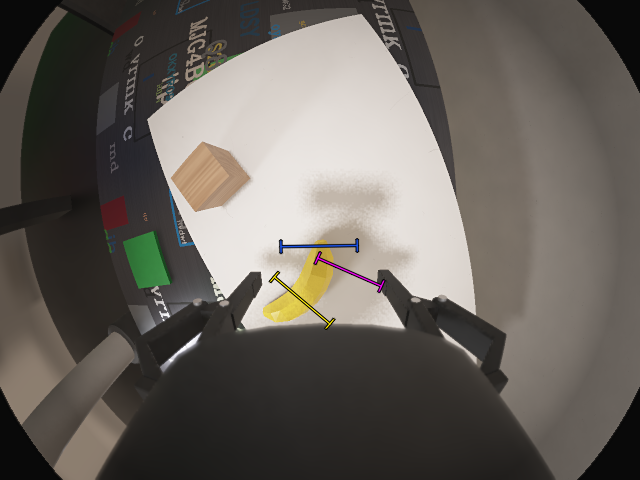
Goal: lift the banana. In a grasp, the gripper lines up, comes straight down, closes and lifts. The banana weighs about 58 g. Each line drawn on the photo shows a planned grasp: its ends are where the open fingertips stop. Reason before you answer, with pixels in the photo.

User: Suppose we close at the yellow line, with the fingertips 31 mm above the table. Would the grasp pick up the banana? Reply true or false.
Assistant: Open fingertips: [274, 276] and [329, 323]
Way in: clear.
Between the pads: nothing. They close 3 mm short of it.
Answer: false
